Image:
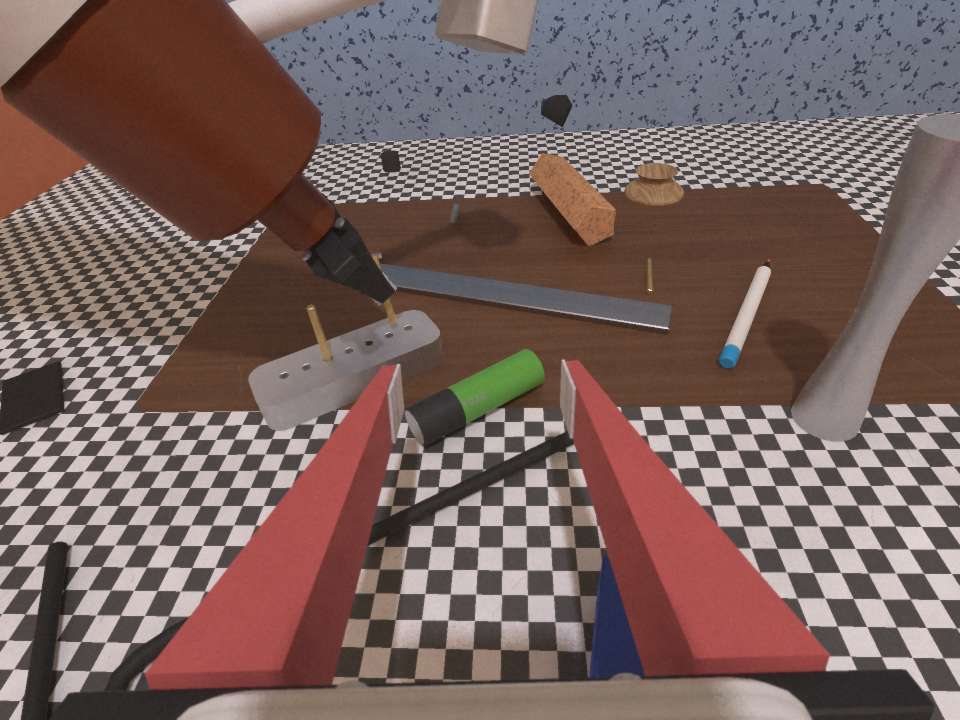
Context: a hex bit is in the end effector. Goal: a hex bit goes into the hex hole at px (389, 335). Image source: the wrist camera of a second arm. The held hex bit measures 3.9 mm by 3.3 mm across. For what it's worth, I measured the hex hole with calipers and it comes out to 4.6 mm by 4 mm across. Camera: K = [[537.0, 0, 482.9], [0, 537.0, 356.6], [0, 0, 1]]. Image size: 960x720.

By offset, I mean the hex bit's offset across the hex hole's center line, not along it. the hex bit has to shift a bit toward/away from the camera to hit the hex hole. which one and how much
toward, 3.9 mm

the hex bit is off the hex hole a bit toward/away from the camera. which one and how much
away, 3.9 mm

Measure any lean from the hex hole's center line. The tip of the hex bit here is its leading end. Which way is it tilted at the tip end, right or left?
right

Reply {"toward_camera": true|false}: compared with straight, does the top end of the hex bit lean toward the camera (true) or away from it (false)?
{"toward_camera": false}

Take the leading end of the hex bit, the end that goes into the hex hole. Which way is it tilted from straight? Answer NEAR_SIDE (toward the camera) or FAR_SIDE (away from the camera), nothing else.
NEAR_SIDE

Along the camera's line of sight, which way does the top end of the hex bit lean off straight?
Away from the camera

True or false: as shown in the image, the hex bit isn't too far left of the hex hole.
True
